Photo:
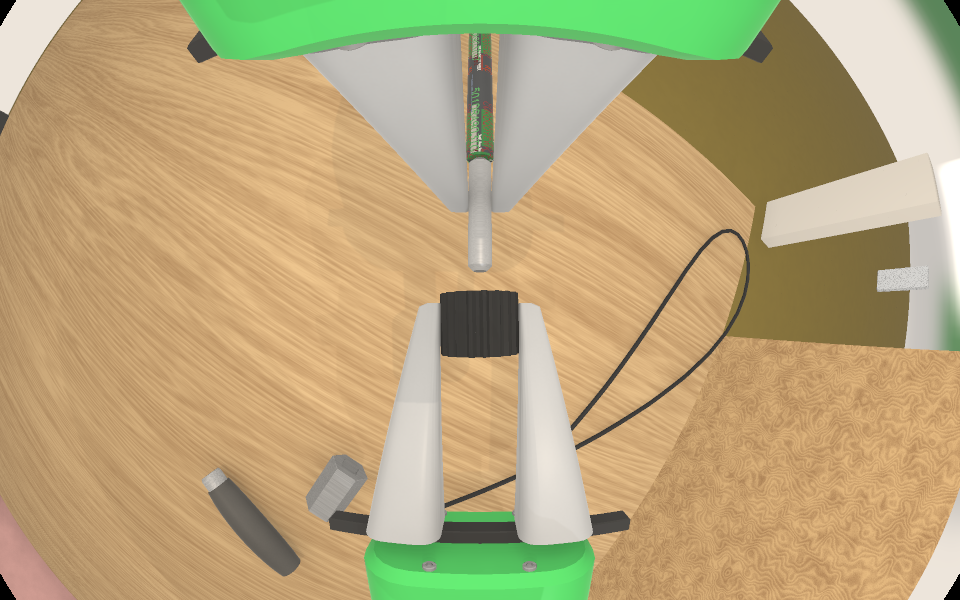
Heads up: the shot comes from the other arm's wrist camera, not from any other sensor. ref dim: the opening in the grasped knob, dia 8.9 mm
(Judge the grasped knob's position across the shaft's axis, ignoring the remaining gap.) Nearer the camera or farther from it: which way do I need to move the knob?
Nearer the camera.

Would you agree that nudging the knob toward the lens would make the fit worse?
No

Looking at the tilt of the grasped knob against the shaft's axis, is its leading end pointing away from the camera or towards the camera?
towards

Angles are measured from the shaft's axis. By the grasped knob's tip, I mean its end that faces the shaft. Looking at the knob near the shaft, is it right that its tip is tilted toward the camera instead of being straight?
Yes

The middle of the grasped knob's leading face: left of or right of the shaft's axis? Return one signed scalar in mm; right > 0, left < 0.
0

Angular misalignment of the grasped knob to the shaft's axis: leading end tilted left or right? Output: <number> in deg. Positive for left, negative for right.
1

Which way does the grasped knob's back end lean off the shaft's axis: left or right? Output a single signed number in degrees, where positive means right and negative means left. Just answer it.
1
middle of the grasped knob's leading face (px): (479, 293)
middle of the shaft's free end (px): (479, 271)
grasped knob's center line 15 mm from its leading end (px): (479, 335)
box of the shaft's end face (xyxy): [473, 269, 486, 272]
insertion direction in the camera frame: [0.00, -0.99, 0.12]
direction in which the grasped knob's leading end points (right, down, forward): [-0.02, -1.00, 0.07]
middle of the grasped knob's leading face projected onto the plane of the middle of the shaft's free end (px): (479, 273)
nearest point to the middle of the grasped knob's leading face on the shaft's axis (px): (479, 292)
